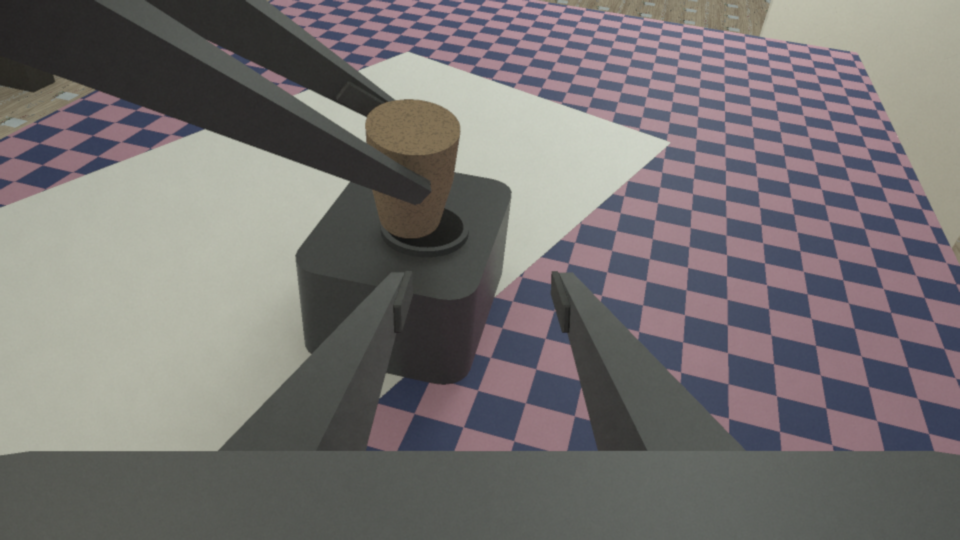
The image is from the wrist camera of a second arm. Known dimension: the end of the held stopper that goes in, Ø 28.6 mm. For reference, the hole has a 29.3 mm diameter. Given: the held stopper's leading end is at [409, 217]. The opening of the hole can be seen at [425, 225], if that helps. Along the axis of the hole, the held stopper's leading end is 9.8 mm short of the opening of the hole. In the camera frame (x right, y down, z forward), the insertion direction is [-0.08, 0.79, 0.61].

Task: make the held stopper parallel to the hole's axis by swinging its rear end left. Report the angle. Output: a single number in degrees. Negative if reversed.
+1

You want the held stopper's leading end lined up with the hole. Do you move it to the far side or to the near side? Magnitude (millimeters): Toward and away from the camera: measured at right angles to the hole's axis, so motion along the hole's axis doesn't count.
9.8 mm to the far side

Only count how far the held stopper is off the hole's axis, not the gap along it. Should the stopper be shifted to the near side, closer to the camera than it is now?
No

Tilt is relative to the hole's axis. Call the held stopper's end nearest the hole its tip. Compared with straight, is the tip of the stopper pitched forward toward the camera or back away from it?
The tip is pitched back away from the camera.

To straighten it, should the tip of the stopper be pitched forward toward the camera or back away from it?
The tip should be pitched forward toward the camera.
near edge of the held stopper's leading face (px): [408, 238]
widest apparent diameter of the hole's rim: 77 px
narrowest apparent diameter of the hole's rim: 43 px
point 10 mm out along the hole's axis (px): [425, 202]
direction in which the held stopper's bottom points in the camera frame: [-0.10, 0.68, 0.72]
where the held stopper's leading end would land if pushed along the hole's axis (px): [409, 239]
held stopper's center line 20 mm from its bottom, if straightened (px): [410, 168]
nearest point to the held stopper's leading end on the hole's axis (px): [425, 203]
